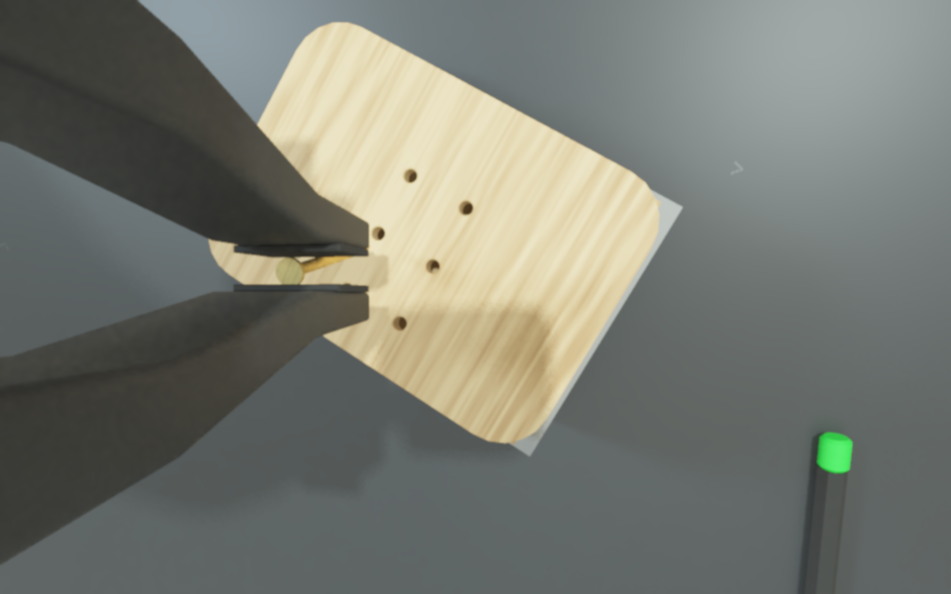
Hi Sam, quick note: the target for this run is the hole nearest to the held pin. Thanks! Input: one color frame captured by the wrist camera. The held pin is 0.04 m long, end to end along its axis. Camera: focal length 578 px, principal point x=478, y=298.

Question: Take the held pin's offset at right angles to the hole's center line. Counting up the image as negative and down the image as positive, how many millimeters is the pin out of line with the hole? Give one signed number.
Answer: +3.7 mm

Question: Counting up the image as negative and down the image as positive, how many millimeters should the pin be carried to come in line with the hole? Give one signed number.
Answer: -3.7 mm

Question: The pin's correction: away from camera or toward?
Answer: Away from the camera.

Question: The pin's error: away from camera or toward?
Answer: Toward the camera.

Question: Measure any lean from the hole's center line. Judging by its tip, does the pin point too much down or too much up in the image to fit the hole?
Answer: up

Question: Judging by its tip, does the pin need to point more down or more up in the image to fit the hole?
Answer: down

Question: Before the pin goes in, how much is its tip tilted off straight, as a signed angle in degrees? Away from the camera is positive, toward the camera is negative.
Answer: +3°
